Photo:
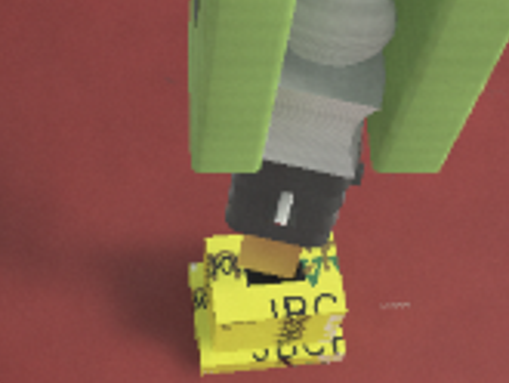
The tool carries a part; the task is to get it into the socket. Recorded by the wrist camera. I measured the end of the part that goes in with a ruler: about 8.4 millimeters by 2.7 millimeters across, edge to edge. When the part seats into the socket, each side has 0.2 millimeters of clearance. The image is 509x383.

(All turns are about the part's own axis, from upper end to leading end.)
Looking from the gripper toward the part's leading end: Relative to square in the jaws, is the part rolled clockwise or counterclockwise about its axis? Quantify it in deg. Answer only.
clockwise, 14 degrees
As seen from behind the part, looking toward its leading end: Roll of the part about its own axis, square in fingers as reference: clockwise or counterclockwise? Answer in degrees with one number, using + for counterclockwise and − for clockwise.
-14
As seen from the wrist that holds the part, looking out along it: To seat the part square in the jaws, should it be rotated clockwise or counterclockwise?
counterclockwise
